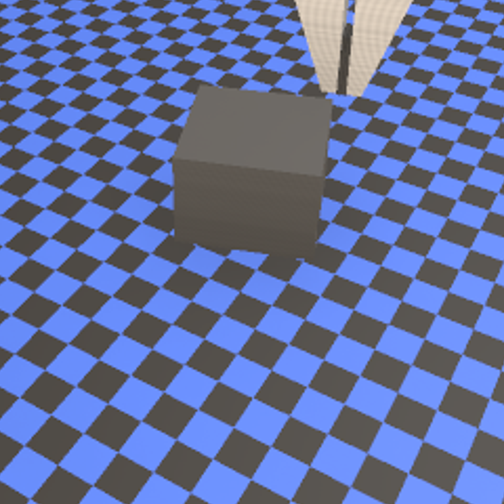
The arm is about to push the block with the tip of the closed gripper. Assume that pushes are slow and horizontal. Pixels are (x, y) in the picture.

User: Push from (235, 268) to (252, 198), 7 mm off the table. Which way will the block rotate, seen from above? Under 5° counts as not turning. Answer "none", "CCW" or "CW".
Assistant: none
